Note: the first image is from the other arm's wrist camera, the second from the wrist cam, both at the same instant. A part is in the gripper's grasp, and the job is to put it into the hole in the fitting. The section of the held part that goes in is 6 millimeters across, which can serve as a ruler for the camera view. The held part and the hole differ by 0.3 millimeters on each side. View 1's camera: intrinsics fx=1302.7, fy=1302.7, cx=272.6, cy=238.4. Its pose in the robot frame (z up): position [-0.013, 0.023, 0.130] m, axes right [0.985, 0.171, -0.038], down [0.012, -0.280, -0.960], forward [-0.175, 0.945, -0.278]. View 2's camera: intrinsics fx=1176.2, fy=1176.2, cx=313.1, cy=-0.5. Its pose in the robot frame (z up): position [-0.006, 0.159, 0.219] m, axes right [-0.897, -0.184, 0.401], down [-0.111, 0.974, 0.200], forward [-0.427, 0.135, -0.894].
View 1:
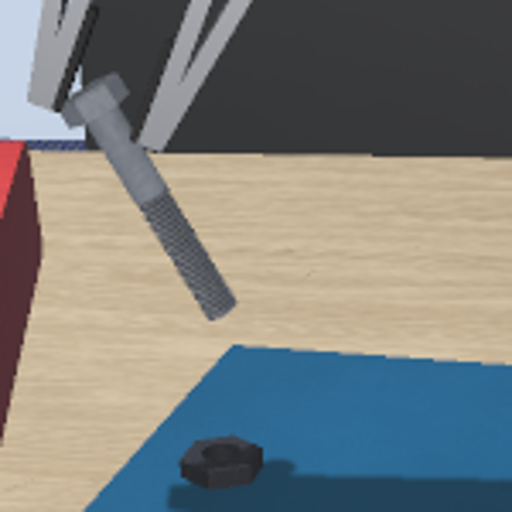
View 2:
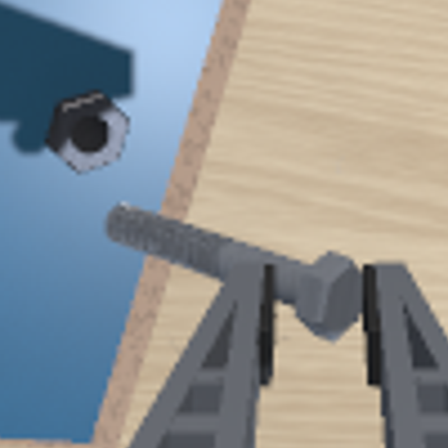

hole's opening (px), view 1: x=221, y=451
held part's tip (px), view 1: x=222, y=310
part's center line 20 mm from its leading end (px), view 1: x=159, y=208
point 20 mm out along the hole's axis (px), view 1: x=215, y=336
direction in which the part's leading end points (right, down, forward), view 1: [0.49, 0.83, 0.28]
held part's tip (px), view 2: x=118, y=222
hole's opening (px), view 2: x=90, y=134
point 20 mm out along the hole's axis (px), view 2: x=121, y=175
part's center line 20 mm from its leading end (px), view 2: x=217, y=256
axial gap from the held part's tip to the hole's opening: 22.1 mm
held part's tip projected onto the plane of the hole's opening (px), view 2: x=84, y=172
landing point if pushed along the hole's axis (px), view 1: x=229, y=435

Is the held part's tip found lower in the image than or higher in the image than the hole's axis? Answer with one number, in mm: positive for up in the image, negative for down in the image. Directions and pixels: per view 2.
-6.3

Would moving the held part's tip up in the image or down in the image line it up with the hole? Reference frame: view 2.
up

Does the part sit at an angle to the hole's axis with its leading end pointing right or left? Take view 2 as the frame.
left
